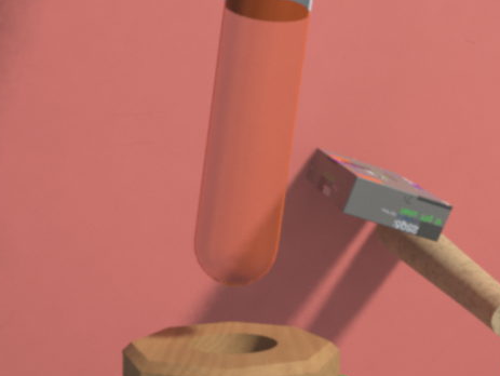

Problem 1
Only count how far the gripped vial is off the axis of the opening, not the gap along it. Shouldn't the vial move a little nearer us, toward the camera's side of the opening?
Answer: No
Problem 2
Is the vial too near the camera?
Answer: Yes
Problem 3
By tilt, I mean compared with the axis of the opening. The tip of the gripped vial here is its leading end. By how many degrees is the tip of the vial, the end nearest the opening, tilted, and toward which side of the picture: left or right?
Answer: 8° to the left
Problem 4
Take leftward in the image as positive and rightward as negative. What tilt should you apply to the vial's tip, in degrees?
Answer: -8°
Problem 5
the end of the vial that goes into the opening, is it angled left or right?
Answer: left
